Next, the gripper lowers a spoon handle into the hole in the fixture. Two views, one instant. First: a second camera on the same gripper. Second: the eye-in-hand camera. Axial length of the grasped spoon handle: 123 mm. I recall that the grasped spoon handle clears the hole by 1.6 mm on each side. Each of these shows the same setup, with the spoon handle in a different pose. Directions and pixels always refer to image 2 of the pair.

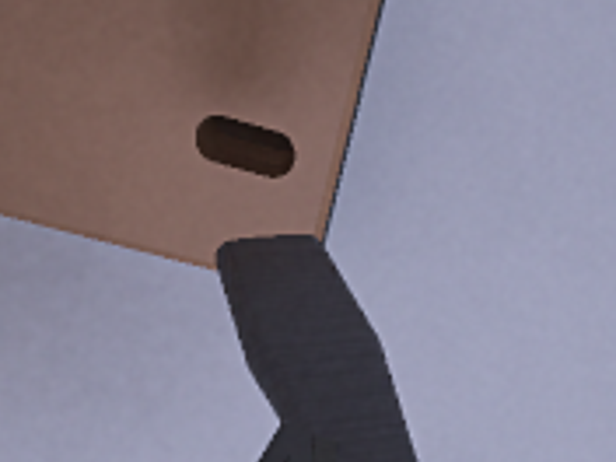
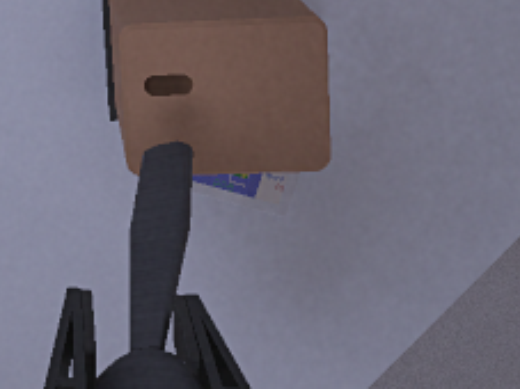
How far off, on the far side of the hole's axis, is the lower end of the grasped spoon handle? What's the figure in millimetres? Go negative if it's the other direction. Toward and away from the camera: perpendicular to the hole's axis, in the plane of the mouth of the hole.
-6.8
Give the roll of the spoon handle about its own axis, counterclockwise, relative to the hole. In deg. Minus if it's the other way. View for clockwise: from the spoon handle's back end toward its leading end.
+16.5
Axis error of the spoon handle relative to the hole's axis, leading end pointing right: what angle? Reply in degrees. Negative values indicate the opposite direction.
+11.6
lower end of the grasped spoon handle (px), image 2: (168, 147)

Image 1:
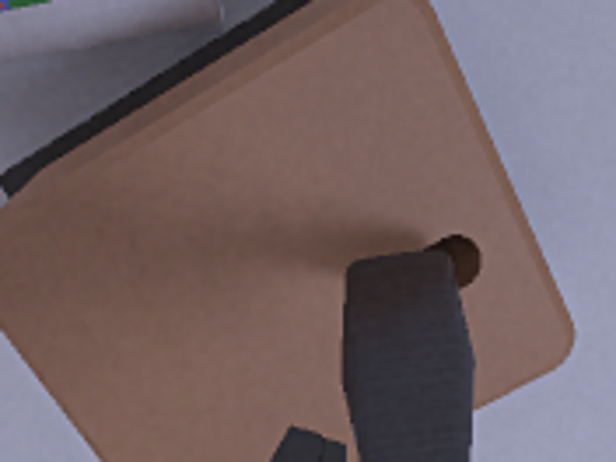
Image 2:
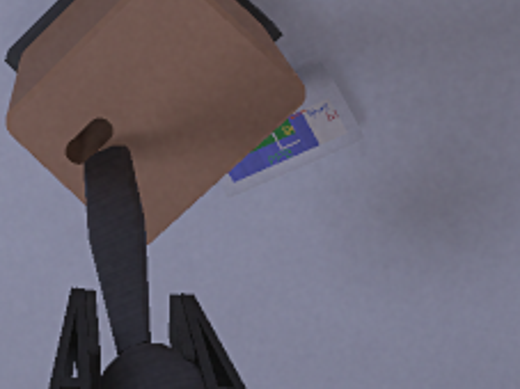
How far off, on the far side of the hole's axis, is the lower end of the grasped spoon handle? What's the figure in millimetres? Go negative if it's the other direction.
+2.0
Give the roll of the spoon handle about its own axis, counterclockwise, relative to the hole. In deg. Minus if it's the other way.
-20.5
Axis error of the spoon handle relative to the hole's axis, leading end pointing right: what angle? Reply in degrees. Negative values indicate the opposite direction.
-2.9
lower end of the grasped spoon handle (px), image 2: (105, 153)

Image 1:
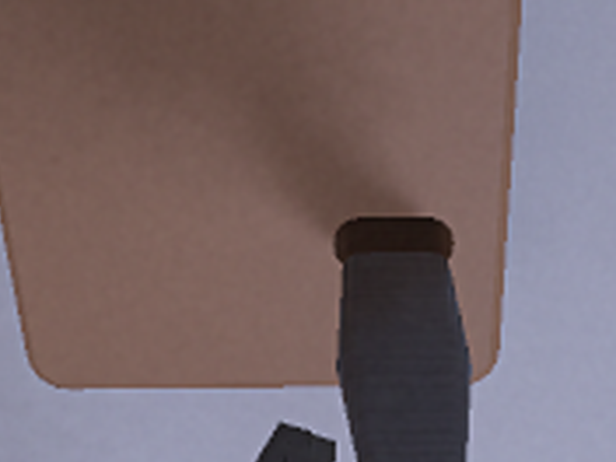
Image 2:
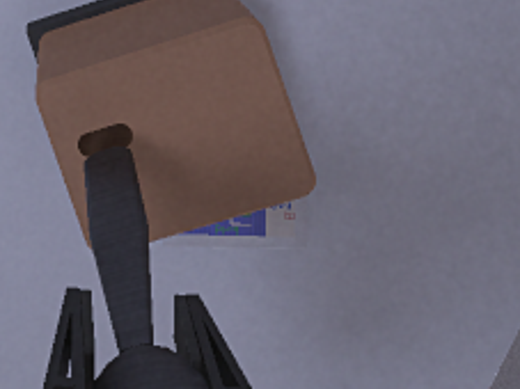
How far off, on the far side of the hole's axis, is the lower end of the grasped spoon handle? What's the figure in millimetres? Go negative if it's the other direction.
-0.2
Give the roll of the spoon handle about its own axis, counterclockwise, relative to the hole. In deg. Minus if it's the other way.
0.0
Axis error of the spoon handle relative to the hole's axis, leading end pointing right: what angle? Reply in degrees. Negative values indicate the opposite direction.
0.0
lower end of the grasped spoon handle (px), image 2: (107, 153)
